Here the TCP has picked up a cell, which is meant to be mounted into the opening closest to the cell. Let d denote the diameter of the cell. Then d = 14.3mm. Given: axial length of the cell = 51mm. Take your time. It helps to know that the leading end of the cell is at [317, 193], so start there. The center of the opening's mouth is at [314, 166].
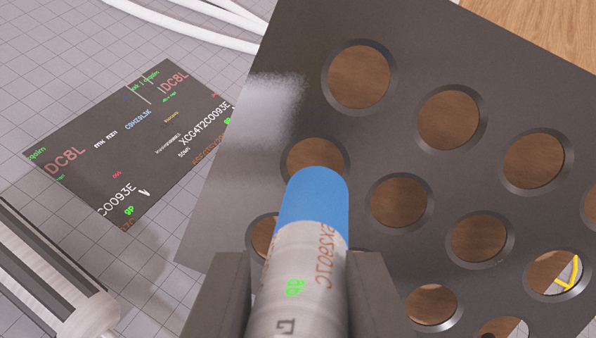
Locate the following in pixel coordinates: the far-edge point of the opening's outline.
[314, 193]
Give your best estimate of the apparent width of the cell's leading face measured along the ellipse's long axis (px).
62 px
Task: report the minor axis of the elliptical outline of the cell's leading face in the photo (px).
53 px
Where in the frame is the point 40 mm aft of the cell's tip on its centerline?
[297, 333]
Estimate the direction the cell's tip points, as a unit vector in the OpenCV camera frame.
[0.11, -0.44, 0.89]
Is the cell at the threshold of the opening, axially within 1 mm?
No
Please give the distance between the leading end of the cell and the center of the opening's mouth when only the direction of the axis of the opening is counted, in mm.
13.6 mm
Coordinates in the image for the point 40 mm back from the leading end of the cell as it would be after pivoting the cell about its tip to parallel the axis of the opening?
[314, 310]
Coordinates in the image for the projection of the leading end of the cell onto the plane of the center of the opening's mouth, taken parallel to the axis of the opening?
[317, 172]
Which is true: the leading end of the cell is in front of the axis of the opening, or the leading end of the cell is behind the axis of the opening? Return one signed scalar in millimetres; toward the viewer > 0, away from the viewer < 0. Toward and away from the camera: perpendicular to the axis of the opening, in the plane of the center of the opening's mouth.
-1.6
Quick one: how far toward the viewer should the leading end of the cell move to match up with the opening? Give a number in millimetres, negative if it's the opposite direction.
1.6
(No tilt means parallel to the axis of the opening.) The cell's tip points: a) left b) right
b
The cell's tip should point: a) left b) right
a
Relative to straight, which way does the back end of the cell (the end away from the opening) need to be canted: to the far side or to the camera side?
Camera side
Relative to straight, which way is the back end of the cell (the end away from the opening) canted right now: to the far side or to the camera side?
Far side
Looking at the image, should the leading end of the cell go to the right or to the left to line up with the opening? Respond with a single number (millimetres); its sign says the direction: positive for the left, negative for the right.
0.8
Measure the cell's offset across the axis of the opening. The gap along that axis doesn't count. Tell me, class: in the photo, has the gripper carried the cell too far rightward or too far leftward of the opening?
It has carried it too far rightward.
